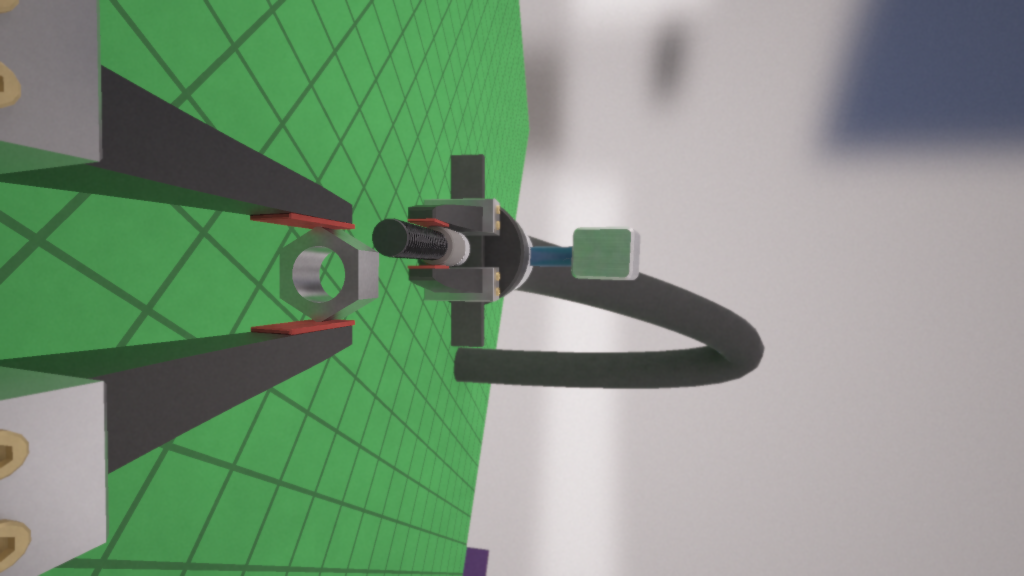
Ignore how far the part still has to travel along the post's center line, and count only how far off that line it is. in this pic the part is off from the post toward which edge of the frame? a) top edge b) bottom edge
b
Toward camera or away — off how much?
2 mm away from the camera.
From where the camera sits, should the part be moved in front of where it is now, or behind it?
in front
